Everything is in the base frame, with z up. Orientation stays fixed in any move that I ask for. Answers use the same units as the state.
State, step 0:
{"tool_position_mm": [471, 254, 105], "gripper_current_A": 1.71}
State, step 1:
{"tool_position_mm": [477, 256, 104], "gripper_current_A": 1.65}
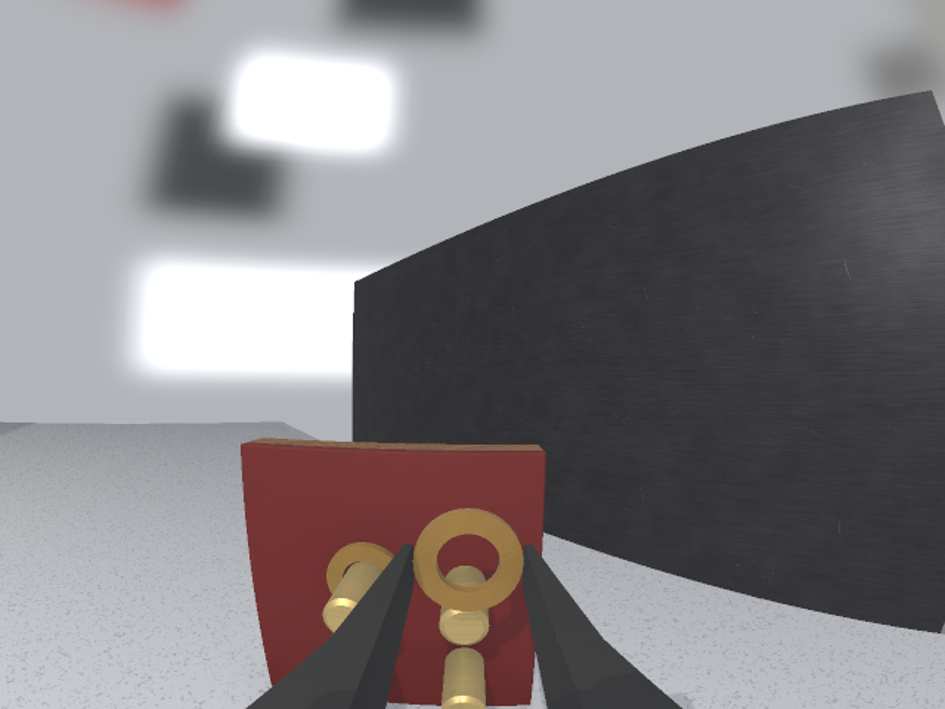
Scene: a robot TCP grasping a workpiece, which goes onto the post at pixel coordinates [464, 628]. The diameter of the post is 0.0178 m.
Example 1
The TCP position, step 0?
[471, 254, 105]
